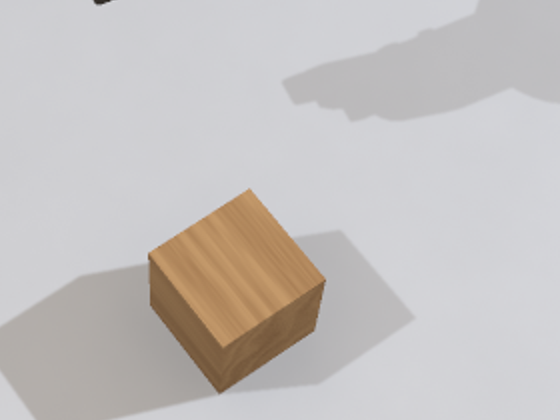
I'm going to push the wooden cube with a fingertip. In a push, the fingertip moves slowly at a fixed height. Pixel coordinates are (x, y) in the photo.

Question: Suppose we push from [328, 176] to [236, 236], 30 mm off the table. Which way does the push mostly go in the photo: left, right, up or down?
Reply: left

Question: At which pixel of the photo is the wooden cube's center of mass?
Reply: [234, 293]

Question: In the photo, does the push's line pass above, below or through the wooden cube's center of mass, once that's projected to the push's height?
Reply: Above it

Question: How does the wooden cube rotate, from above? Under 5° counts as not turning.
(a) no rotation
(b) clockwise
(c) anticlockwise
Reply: c
